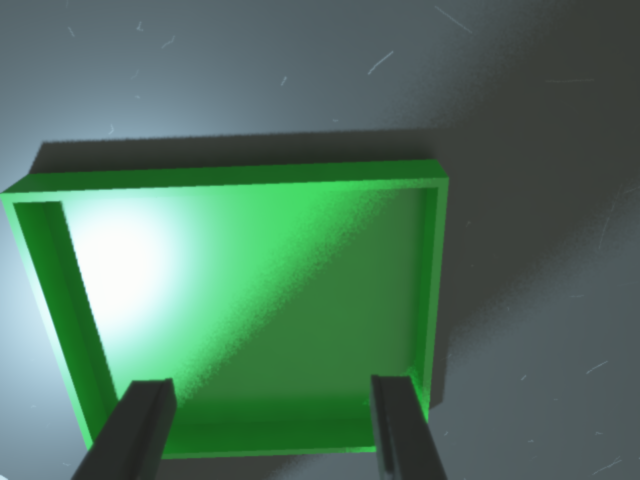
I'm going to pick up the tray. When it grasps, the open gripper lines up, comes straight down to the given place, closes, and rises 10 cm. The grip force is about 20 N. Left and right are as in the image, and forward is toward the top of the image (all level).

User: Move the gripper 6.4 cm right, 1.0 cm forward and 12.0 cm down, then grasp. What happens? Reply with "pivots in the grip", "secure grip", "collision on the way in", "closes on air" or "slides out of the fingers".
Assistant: collision on the way in

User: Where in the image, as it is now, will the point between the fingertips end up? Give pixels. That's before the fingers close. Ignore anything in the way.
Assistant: (441, 167)

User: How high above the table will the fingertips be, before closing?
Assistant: 1.4 cm

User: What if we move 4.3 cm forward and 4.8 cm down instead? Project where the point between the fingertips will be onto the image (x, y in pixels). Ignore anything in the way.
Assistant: (278, 144)

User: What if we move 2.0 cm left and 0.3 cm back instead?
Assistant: (184, 399)
